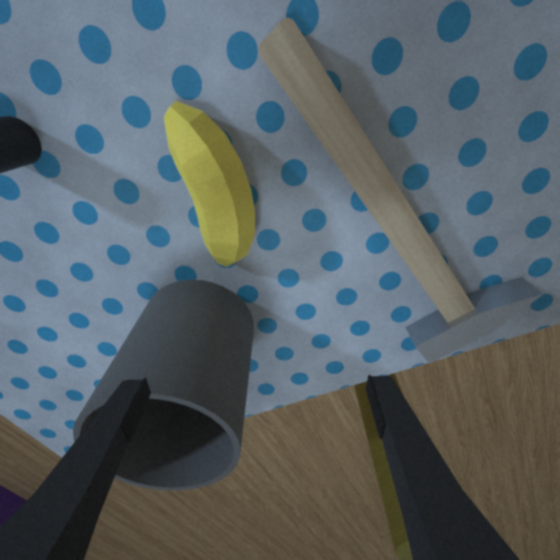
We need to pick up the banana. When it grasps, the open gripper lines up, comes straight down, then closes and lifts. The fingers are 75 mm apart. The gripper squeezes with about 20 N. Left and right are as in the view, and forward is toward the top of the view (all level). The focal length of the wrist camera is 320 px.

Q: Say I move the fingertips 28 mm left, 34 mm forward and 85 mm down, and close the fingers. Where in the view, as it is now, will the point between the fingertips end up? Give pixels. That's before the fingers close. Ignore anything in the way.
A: (211, 207)

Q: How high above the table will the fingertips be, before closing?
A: 40 mm

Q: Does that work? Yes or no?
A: No
